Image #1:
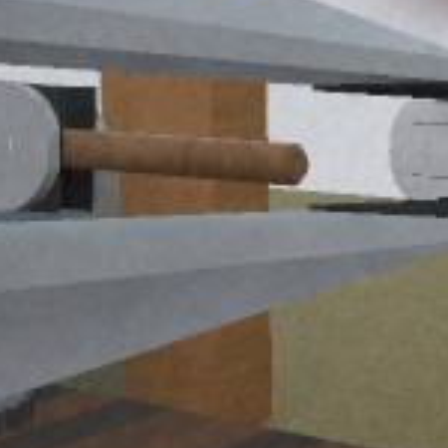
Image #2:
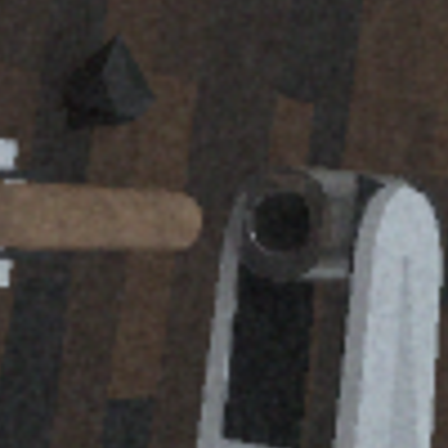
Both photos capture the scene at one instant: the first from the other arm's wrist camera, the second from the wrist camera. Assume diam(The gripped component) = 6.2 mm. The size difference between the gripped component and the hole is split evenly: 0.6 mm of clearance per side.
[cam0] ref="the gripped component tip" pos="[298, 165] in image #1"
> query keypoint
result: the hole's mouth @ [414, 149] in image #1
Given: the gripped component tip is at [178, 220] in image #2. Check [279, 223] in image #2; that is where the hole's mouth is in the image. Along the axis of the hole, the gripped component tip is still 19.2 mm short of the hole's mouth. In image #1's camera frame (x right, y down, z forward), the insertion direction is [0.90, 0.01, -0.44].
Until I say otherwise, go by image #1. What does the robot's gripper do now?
Swing the gripped component's rear end 3 deg down in the image, pivoting on its tip. Move the gripped component 2.4 mm up in the image. Then push it straight in.
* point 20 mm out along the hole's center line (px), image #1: [294, 148]
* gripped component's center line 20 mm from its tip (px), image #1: [190, 157]
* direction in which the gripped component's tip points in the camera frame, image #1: [0.90, 0.05, -0.44]
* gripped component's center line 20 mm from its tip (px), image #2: [86, 217]
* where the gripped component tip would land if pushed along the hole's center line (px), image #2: [260, 223]
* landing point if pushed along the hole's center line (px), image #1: [414, 167]
